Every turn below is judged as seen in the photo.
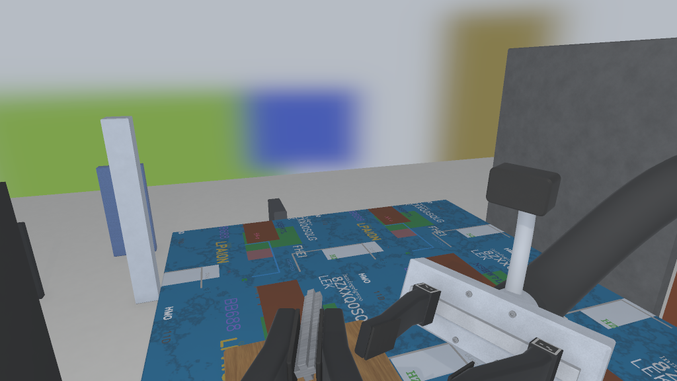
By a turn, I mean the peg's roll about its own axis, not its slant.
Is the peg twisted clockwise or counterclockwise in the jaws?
counterclockwise
